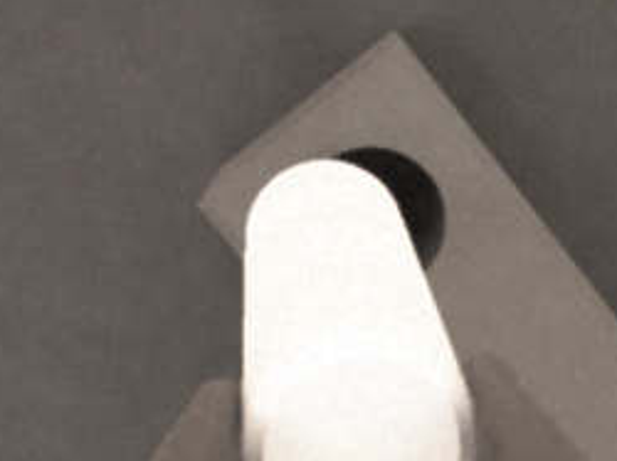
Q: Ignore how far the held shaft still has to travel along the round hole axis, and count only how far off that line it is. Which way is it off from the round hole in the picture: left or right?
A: Left
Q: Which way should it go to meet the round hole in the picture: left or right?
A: Right
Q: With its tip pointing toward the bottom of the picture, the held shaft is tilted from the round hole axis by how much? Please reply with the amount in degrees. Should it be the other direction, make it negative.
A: -5
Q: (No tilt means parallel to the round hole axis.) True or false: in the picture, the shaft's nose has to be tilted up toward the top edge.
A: False
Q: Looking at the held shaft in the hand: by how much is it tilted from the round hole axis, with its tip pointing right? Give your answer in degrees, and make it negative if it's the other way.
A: -3
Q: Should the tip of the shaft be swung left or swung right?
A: It should be swung right.
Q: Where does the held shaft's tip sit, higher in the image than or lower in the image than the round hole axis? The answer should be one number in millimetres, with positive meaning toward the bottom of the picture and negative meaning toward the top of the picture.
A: +0.2
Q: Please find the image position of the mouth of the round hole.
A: (371, 221)
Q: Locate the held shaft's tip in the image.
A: (324, 234)
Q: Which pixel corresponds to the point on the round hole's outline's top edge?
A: (370, 146)
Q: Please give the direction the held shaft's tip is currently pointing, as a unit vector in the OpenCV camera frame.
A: [-0.11, -0.32, 0.94]
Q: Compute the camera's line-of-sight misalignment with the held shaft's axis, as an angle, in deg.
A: 14
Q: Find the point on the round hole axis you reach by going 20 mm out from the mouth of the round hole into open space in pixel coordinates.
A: (373, 245)
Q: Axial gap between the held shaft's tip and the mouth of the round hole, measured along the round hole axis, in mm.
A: Can't tell exactly when looking along the axis: probably 0 to 21 mm. A look from the side would settle it.
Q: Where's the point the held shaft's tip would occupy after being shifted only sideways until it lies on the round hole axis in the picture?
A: (372, 232)
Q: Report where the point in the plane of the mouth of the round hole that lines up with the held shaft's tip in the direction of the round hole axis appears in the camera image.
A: (325, 223)
